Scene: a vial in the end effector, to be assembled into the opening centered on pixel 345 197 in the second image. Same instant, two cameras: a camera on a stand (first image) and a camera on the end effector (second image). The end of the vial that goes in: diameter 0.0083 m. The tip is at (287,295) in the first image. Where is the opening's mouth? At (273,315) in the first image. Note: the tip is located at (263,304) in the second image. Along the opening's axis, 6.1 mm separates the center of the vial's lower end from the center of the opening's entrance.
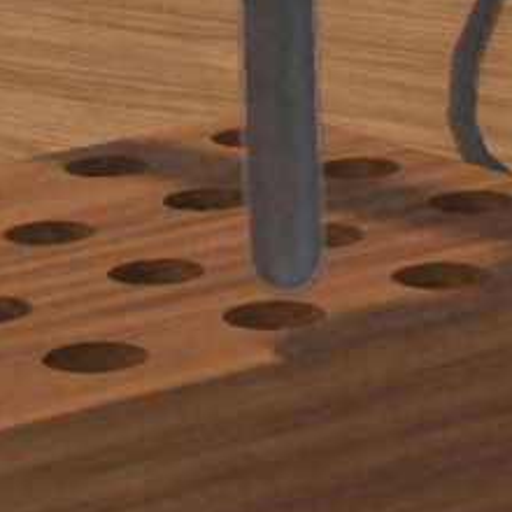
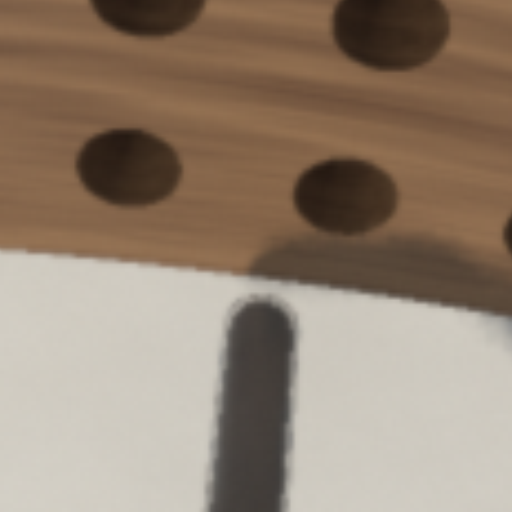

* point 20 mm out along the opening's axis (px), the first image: (267,134)
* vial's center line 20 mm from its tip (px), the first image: (280,106)
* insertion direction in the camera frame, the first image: [0.05, 0.96, 0.29]
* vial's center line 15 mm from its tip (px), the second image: (254,406)
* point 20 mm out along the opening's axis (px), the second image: (340,329)
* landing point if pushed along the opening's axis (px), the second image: (266,266)
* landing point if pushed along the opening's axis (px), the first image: (288,352)
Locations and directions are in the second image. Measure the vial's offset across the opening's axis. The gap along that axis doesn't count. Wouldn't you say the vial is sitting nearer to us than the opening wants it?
No
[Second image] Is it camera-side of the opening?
No.
